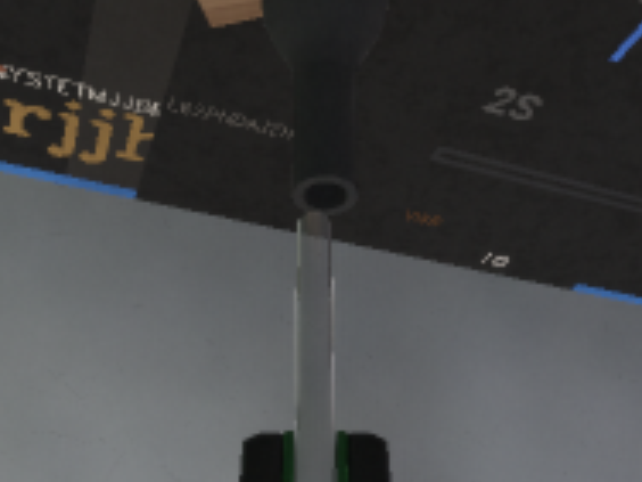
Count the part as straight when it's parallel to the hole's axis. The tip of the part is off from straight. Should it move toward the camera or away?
toward

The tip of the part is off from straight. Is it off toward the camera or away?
away

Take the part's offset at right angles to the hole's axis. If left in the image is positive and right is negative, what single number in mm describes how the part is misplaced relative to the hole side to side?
+2 mm
